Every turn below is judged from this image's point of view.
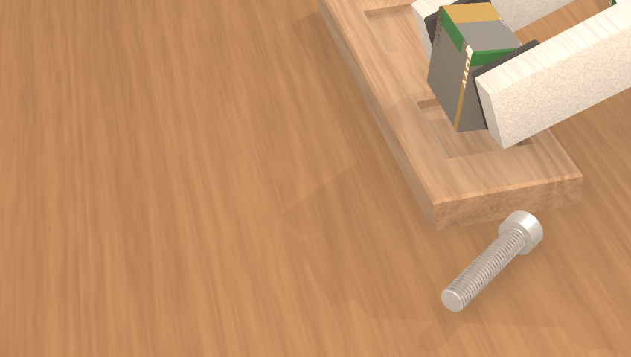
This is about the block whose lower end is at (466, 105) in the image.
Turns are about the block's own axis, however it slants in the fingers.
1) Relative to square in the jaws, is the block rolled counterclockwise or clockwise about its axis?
Clockwise
